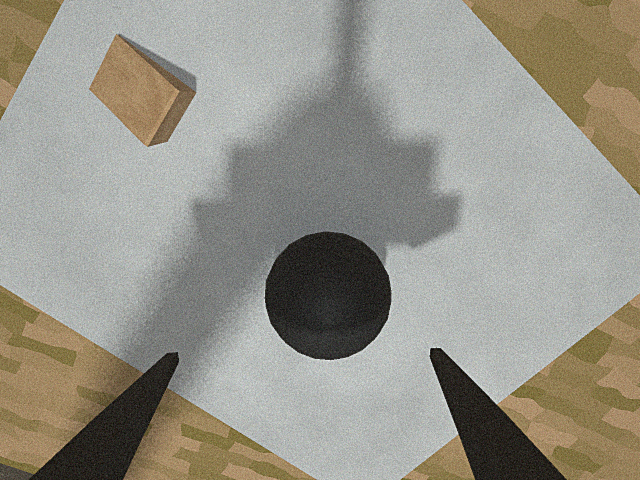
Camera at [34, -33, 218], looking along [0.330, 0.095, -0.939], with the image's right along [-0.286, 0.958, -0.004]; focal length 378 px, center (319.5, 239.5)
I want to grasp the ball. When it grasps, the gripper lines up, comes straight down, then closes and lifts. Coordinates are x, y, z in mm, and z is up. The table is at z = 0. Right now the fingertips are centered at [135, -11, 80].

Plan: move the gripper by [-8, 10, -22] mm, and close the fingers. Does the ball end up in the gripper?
No

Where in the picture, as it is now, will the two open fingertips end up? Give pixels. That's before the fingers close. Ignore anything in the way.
[218, 318] and [443, 314]

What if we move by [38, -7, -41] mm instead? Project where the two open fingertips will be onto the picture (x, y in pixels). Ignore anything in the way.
[181, 362] and [373, 359]

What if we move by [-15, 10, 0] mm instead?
[207, 334] and [465, 329]

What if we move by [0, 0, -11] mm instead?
[186, 341] and [423, 337]
